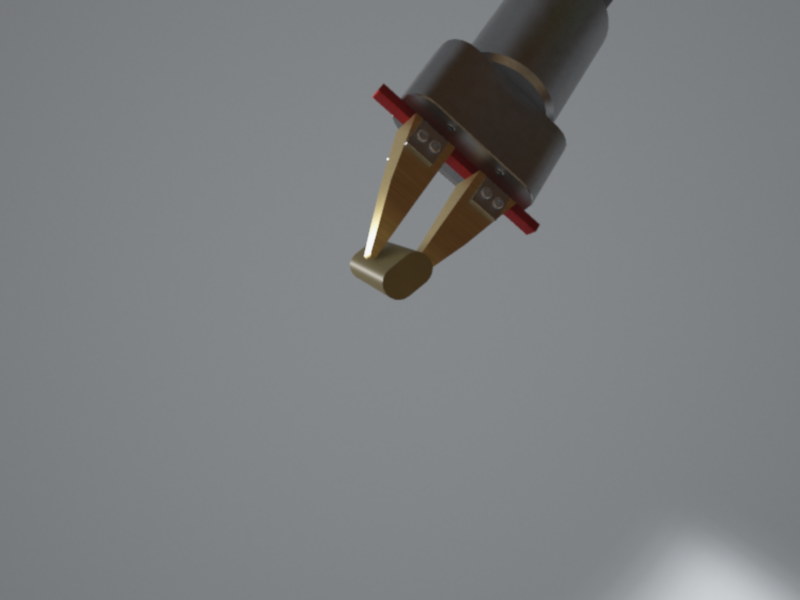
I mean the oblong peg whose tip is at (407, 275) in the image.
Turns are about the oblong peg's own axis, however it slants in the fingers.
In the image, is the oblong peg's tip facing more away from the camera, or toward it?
toward
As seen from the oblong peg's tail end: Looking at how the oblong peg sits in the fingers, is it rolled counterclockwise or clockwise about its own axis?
counterclockwise
